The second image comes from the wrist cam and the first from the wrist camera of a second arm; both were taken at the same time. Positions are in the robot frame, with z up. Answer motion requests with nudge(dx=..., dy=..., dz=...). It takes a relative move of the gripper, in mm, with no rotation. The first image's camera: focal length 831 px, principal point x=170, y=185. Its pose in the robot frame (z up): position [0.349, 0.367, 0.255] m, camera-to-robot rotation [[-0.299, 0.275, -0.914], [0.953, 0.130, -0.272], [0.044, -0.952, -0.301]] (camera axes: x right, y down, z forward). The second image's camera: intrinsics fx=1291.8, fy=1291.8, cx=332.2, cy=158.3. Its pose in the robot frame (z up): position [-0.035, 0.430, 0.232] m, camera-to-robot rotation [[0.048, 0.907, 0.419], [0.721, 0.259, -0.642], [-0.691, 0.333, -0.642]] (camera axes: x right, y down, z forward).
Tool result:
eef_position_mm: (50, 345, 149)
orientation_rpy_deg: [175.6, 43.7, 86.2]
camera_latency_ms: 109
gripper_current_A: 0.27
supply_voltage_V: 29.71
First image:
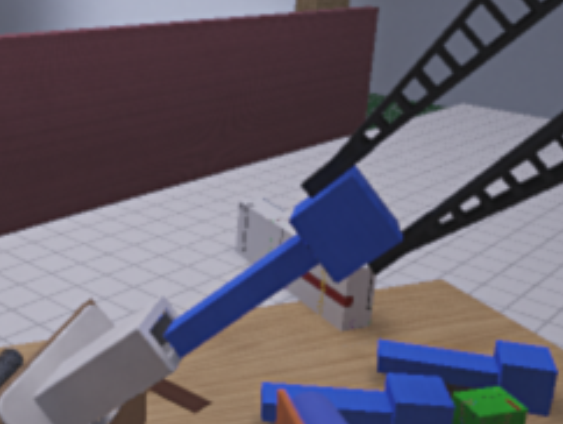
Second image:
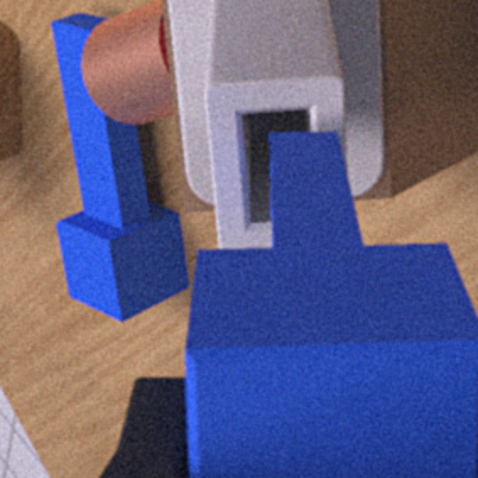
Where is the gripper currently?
(50, 345, 149)

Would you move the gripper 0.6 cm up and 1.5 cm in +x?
nudge(dx=15, dy=0, dz=6)
